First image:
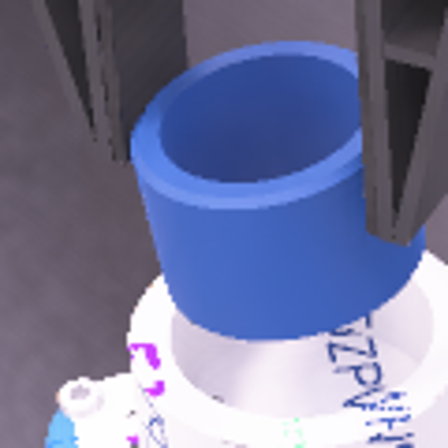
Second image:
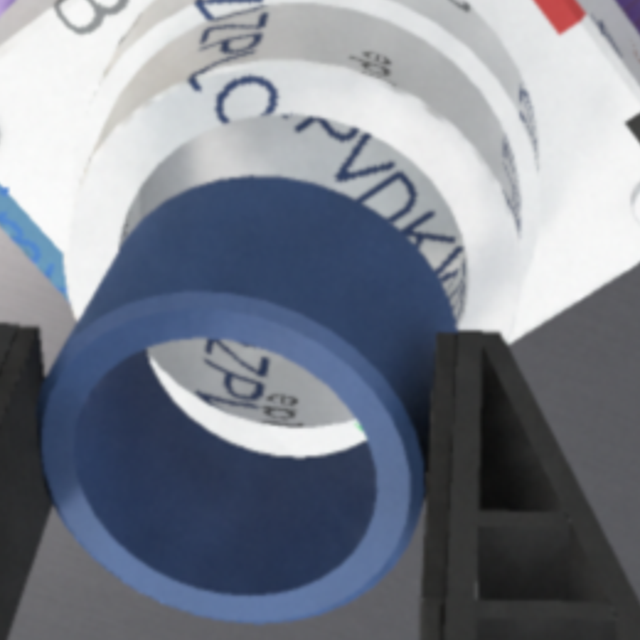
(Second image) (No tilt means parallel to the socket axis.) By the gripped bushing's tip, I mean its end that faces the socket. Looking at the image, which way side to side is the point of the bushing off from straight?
Right
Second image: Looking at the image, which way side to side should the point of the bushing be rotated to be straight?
Left
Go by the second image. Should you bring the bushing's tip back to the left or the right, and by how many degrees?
The left, 6°
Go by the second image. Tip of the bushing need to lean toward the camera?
No
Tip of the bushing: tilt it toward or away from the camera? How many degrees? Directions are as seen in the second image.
Away, 4°
